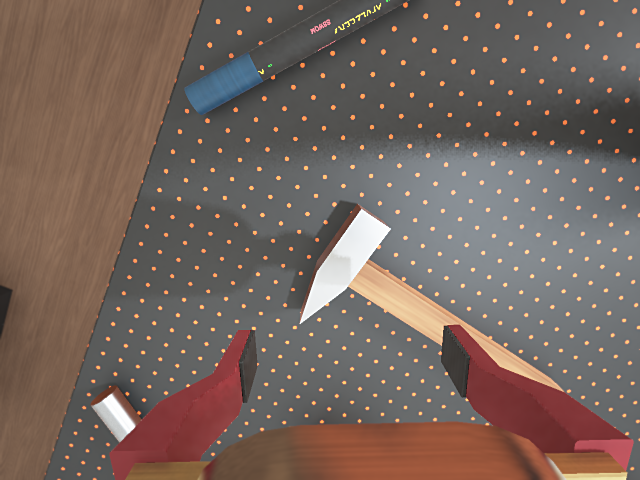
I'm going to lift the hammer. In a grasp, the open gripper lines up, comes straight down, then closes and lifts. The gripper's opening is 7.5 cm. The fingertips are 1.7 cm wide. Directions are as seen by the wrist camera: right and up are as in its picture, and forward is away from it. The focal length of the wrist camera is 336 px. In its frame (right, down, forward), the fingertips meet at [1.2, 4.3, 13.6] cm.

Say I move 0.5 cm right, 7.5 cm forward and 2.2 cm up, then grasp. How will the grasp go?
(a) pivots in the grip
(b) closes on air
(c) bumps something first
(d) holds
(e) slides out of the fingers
d

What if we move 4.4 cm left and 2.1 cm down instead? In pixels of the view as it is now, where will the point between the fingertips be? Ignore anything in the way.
[240, 396]

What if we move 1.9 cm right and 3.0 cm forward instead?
[382, 326]
